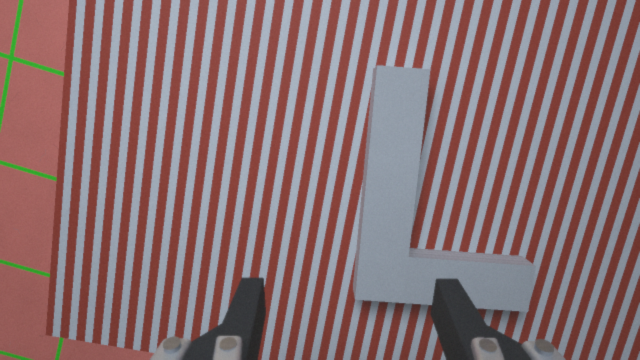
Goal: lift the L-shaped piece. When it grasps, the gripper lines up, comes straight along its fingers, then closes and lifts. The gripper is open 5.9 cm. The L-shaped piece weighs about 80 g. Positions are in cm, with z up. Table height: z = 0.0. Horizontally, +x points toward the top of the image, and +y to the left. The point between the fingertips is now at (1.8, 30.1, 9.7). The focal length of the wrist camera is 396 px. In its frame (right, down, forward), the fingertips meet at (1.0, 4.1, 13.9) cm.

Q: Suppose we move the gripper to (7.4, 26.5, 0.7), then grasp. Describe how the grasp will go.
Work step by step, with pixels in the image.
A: Open fingertips: (350, 126) and (457, 127)
Their height above the table: 0.7 cm
Way in: clear.
The fingers overlap it by 1.1 cm from their tips.
Width at the pads: 2.9 cm
Once gripped, the pads press on it about 5° from head-on.
Weight: about 80 g
Center of mass: (416, 220)
The pads can hold that.
Answer: It's held firmly, and lifts cleanly.

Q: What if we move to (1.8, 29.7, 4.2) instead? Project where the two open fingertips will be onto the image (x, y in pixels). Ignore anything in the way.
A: (288, 244) and (409, 245)

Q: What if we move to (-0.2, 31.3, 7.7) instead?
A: (242, 319) and (386, 320)
